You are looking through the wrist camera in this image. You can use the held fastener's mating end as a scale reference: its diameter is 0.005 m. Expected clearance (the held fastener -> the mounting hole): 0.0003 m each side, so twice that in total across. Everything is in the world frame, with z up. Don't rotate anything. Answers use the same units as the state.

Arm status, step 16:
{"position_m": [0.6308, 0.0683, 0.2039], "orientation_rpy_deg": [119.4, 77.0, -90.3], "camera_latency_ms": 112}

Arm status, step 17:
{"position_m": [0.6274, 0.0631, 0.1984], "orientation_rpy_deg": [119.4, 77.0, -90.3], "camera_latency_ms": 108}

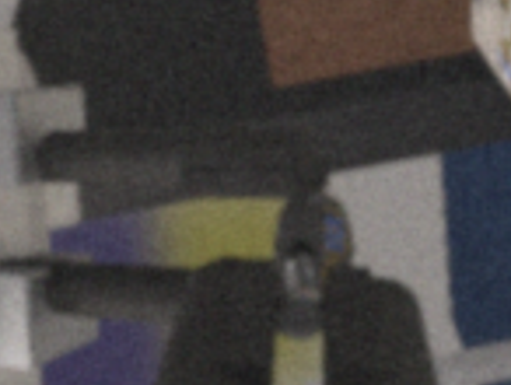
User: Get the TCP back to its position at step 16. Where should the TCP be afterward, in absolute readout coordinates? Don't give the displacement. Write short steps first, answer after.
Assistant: Now at [0.6274, 0.0631, 0.1984]
Move by [0.0034, 0.0052, 0.0055]
x: 0.6274 + 0.0034 = 0.6308
y: 0.0631 + 0.0052 = 0.0683
z: 0.1984 + 0.0055 = 0.2039
Final answer: [0.6308, 0.0683, 0.2039]
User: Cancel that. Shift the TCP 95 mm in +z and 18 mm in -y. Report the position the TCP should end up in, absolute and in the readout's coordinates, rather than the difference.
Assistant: [0.6274, 0.0451, 0.2934]
